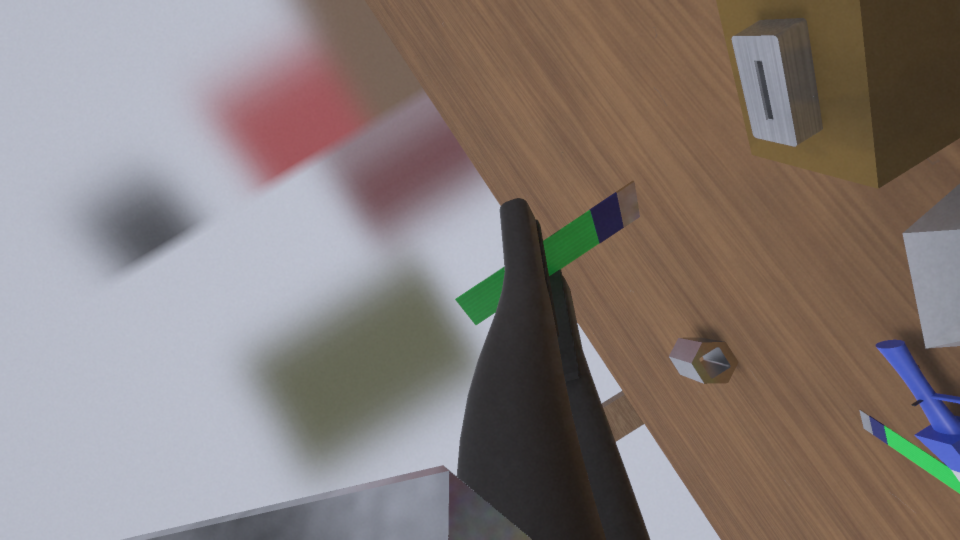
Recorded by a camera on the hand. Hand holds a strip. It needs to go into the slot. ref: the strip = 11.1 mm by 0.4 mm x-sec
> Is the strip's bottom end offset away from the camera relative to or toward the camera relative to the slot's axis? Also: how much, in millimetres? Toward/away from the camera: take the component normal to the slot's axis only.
Away, 3 mm
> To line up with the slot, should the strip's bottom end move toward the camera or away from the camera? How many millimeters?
Toward, 3 mm
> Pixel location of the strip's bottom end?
(636, 199)
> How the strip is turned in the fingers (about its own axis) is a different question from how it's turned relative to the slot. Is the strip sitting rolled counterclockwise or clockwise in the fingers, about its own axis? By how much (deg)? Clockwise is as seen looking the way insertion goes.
Clockwise, 11°
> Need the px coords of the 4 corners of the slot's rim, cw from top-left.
(755, 61), (760, 62), (772, 120), (767, 119)
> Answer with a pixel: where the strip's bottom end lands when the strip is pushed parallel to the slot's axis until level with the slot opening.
(768, 118)
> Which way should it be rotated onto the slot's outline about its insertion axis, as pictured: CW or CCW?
CCW
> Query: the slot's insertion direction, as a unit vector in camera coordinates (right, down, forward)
[0.85, -0.52, 0.02]
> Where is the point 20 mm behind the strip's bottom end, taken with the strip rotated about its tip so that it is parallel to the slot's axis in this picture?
(550, 252)
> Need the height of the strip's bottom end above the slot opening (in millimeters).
31 mm
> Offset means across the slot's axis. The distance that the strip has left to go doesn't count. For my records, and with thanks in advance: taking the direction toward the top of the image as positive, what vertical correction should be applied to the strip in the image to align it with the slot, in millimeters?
+5 mm
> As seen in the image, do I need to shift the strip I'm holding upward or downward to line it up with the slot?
upward
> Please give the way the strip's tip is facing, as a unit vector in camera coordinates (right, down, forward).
[0.83, -0.55, 0.01]
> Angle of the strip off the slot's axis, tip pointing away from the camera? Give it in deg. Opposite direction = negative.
-1
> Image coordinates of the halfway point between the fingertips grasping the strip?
(536, 247)
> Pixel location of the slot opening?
(764, 91)
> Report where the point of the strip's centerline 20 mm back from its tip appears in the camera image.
(552, 255)
